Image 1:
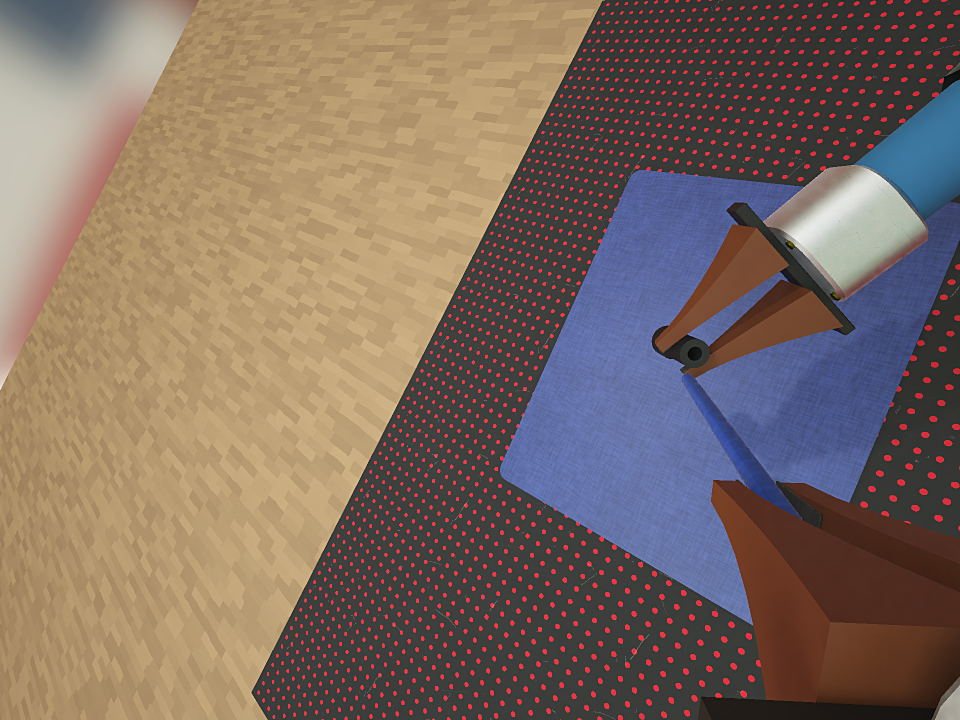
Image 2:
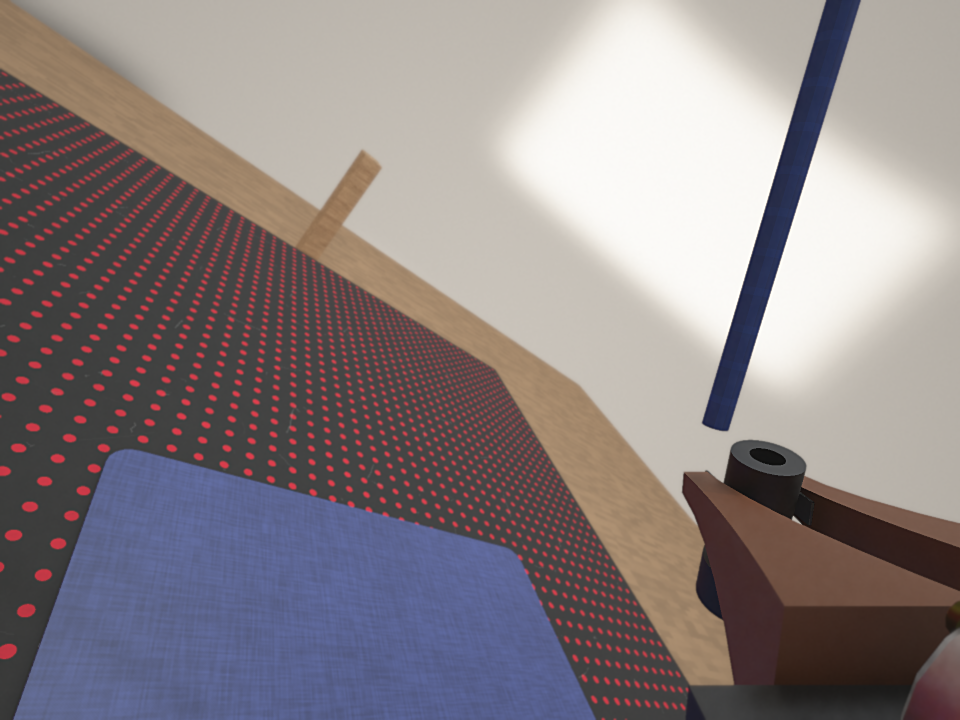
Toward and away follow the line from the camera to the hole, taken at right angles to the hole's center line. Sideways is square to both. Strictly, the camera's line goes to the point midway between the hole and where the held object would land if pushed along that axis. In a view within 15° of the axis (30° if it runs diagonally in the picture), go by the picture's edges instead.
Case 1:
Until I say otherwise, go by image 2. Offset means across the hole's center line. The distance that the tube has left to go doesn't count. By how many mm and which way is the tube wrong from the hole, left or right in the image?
12.6 mm left

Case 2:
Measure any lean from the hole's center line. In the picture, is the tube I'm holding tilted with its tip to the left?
Yes

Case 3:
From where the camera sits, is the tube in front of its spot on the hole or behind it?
behind

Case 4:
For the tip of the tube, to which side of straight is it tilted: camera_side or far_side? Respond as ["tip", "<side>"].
["tip", "camera_side"]

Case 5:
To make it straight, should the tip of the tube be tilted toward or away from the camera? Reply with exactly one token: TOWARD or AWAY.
AWAY
